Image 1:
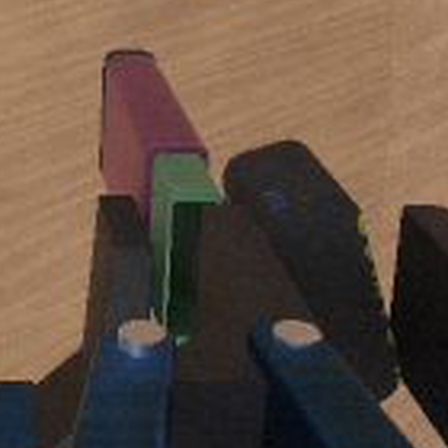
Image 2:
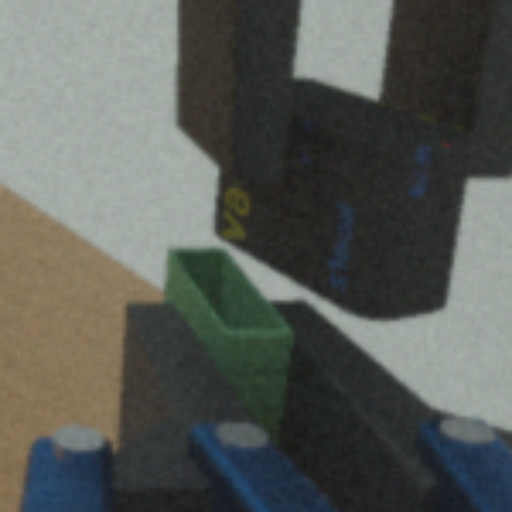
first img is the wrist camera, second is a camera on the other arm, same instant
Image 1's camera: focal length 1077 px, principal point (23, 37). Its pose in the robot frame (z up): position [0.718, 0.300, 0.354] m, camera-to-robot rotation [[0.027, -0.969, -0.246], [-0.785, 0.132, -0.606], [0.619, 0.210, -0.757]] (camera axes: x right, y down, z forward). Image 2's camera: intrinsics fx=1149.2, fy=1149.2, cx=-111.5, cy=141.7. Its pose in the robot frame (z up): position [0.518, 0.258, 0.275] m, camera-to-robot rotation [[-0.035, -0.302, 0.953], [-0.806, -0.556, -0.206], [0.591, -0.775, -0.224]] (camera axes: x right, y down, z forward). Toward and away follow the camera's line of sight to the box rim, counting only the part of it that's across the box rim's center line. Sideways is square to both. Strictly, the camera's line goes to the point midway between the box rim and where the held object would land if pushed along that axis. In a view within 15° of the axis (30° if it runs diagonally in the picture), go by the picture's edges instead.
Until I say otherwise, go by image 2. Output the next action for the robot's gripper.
Roll the grasped cover 19° clockwise, as seen from its tail end. Move the grasped cover 10.9 mm left and 10.1 mm to the near side. Then guide it straight on.
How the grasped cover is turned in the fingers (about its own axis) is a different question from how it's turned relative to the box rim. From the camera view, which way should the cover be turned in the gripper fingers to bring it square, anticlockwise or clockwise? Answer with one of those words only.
clockwise
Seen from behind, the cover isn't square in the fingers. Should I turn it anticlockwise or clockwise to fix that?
clockwise
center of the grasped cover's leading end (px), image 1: (286, 240)
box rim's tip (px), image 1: (191, 270)
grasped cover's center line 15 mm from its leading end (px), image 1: (316, 288)
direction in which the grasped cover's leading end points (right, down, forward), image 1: [-0.04, -0.25, 0.97]
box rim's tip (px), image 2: (225, 287)
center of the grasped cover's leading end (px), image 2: (320, 265)
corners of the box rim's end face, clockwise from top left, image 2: (165, 247), (223, 246), (296, 335), (227, 336)
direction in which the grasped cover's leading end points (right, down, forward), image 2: [0.00, 0.95, 0.30]
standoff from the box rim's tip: 0.4 mm
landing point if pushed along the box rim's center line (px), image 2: (320, 268)
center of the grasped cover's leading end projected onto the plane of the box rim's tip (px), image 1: (285, 239)
